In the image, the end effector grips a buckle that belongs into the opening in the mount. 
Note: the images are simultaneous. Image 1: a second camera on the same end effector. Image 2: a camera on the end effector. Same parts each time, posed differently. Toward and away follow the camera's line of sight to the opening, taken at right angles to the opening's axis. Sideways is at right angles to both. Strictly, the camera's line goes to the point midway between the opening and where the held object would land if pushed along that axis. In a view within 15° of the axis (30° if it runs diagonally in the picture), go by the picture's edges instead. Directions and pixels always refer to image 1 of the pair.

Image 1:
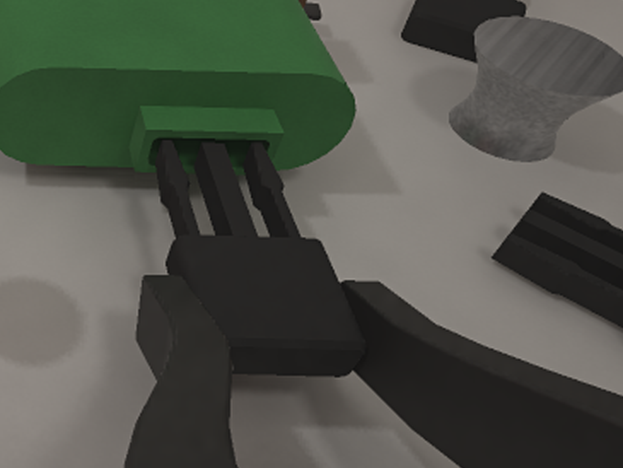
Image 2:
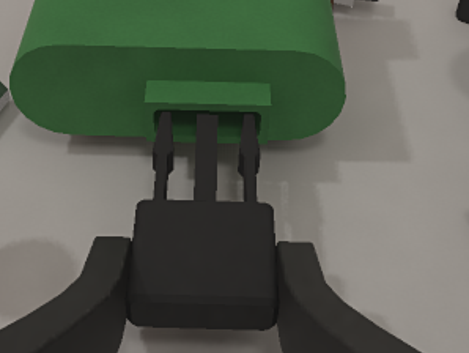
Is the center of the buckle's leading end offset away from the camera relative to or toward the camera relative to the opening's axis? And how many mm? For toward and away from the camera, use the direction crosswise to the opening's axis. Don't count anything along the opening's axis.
0 mm
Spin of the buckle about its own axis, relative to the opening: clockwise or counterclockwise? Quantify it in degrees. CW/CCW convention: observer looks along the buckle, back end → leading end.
0.0°
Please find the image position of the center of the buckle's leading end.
(207, 153)
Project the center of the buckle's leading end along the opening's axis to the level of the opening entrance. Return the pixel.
(207, 153)

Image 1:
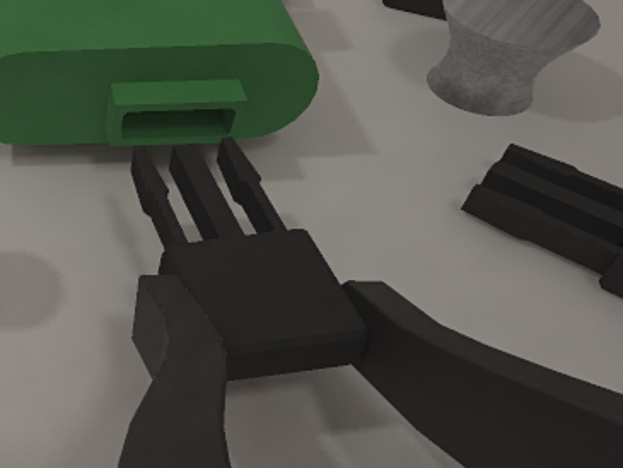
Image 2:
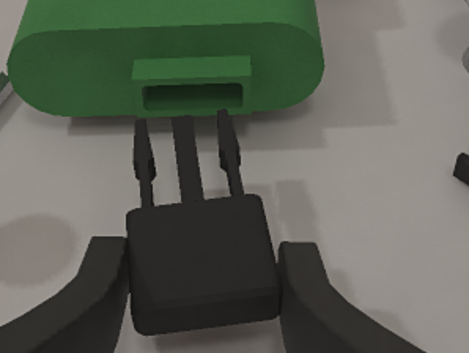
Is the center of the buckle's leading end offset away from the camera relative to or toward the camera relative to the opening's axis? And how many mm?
2 mm toward
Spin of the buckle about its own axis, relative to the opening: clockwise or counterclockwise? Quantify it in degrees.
0.6° counterclockwise
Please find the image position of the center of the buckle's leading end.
(180, 154)
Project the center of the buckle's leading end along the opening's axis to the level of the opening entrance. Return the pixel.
(169, 118)

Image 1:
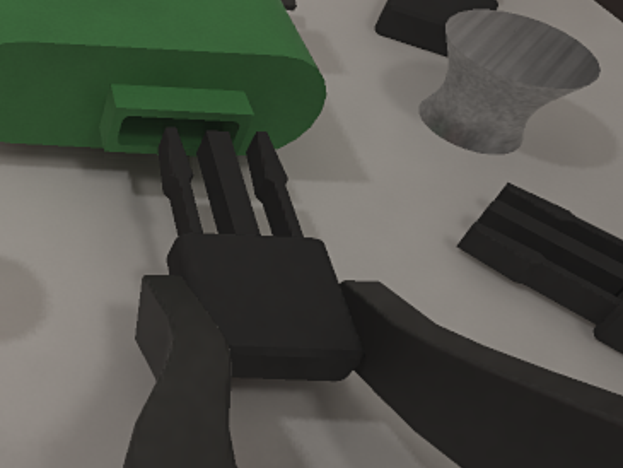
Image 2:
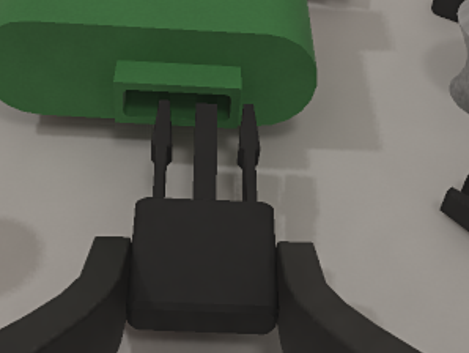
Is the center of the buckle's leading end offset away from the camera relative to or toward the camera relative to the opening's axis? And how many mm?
3 mm away
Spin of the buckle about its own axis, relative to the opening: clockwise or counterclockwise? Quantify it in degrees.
0.2° counterclockwise
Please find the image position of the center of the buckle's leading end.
(211, 140)
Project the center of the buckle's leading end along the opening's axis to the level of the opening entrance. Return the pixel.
(209, 134)
